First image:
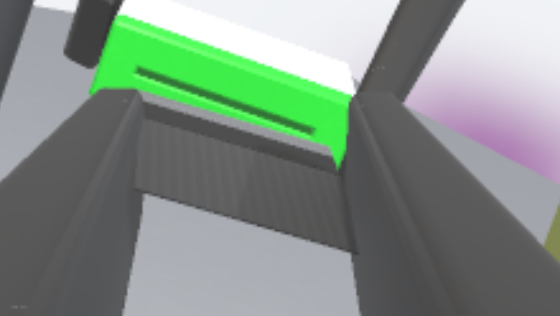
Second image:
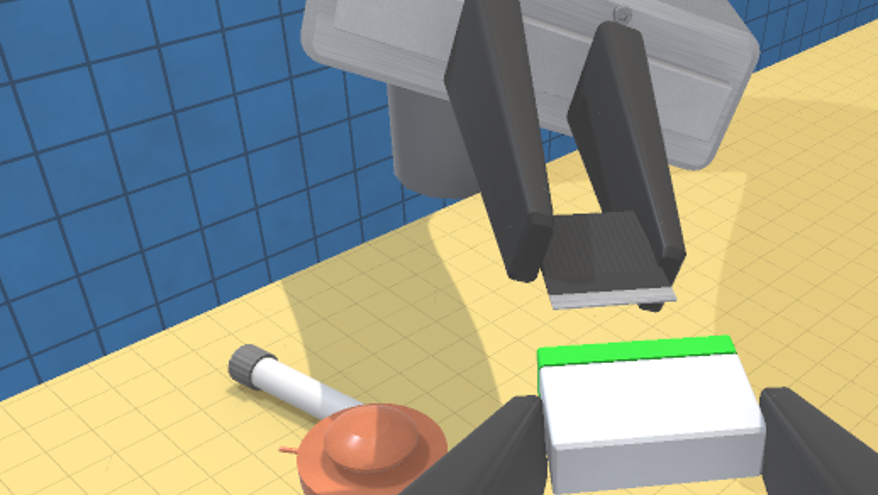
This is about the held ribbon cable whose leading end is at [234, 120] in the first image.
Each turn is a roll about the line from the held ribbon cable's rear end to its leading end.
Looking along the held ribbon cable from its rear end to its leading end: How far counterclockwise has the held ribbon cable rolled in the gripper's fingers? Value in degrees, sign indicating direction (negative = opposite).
-17

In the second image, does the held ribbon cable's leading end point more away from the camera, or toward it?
Toward
